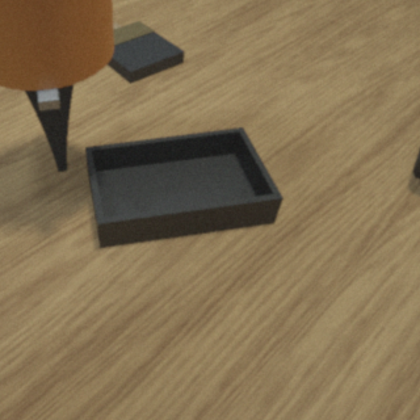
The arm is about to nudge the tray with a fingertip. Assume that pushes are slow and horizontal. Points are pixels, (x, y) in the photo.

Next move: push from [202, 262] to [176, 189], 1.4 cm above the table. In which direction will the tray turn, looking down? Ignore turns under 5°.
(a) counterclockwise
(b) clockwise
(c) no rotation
c
